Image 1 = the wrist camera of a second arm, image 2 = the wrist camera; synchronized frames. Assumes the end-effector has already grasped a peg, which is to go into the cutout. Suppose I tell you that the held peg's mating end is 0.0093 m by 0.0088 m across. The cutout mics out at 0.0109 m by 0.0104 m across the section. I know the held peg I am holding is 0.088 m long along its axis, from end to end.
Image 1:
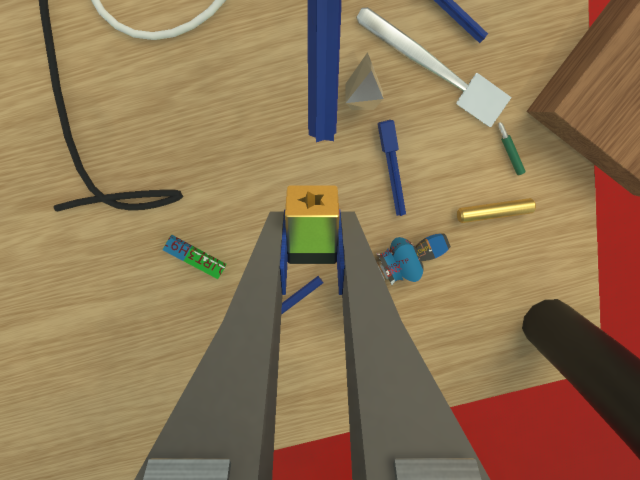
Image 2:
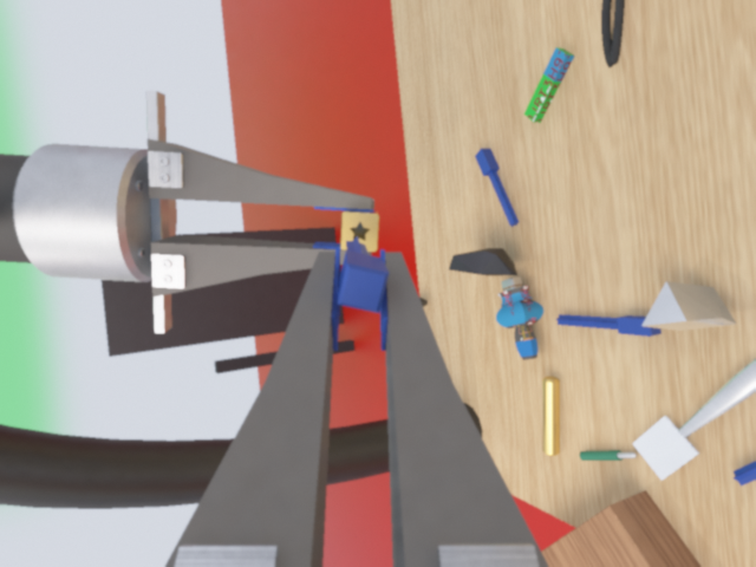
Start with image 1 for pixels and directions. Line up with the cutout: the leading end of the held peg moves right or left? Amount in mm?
Left, 3.5 mm
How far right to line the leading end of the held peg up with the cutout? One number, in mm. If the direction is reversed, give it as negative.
-3.5
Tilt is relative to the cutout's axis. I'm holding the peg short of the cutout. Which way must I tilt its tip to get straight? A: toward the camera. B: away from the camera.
B
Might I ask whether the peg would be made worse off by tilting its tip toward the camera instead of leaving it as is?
Yes
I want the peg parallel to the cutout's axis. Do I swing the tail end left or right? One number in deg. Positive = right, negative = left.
0
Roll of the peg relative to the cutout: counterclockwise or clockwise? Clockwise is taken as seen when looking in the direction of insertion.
Clockwise
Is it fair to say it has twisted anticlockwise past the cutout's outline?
No
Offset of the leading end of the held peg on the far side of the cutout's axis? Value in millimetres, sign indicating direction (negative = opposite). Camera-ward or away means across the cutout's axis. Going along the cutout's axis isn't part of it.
-1.9
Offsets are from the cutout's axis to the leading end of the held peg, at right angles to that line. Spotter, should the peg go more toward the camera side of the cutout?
No
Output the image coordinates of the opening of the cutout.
(312, 199)
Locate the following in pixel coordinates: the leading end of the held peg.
(323, 136)
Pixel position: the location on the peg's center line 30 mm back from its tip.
(324, 36)
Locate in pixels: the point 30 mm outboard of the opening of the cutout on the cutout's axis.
(312, 125)
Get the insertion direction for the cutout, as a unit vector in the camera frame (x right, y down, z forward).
[0.00, 0.73, 0.68]
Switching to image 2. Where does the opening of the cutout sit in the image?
(359, 232)
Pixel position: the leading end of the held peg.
(355, 246)
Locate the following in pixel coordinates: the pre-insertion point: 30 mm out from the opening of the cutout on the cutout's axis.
(359, 239)
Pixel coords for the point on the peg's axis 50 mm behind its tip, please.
(358, 265)
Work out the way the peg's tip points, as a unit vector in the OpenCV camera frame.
[-0.05, -0.21, 0.98]
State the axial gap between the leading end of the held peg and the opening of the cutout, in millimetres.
27.4 mm
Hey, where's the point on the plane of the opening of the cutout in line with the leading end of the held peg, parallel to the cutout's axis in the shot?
(355, 238)
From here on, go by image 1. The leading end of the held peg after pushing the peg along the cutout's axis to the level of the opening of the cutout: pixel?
(321, 203)
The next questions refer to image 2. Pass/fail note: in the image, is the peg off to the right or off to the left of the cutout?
Off to the left
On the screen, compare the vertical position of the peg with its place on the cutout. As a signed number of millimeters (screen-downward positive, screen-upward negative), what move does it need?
-3.4 mm
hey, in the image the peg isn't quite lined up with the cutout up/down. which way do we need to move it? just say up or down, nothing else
up
